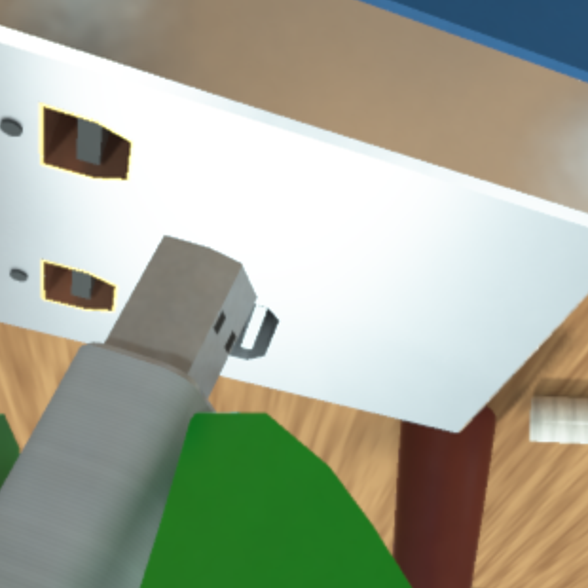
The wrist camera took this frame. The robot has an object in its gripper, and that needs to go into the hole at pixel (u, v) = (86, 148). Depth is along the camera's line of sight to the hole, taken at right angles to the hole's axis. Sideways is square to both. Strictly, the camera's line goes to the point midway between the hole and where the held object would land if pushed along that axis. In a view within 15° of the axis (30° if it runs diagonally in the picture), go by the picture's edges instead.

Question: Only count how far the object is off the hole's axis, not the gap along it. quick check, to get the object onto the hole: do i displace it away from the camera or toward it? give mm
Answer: away from the camera, 6.4 mm
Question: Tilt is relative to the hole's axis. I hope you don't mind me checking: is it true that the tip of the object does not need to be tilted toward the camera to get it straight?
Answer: Yes
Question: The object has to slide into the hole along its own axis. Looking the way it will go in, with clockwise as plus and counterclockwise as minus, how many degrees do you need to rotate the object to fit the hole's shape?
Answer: +23°
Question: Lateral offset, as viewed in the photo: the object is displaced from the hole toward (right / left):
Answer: Right
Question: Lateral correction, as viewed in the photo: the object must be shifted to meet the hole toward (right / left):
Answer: Left
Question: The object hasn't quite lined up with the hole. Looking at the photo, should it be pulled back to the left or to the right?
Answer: It should be pulled back to the left.
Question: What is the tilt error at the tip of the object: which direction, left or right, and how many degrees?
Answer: Right, 12°
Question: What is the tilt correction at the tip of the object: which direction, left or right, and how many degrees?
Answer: Left, 12°
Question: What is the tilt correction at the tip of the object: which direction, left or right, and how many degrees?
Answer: Left, 12°
